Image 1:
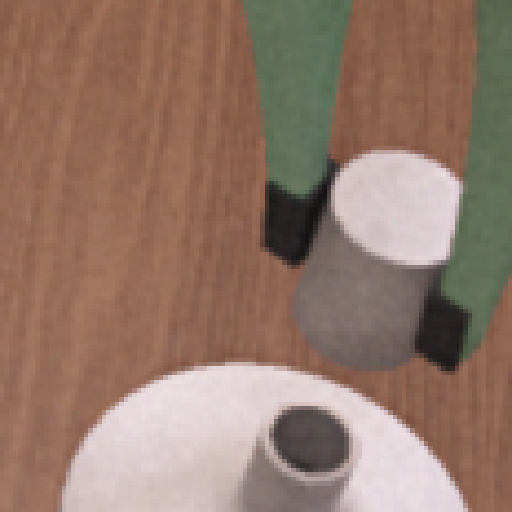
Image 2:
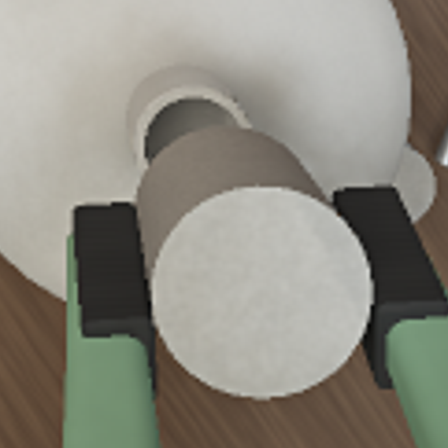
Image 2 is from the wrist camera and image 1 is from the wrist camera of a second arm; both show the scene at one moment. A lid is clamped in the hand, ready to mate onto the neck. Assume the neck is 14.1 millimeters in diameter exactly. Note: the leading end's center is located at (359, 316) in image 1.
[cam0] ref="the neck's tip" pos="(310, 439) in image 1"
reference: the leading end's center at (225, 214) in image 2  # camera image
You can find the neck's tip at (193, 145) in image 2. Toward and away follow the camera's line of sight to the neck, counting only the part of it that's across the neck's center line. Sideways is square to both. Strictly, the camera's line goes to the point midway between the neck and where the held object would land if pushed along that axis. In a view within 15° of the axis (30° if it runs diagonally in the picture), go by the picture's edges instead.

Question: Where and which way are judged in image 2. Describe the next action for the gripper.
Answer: It's lined up and straight, so slide it straight on.
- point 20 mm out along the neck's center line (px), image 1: (342, 359)
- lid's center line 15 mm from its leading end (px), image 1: (387, 248)
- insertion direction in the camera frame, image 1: [-0.06, 0.64, 0.77]
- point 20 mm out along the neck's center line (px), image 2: (213, 188)
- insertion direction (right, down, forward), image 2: [0.05, -0.09, 0.99]
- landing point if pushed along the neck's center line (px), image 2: (193, 145)
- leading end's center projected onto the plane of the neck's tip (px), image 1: (310, 439)

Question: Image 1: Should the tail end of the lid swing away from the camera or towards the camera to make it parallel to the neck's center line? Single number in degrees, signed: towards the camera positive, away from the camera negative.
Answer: -0.1
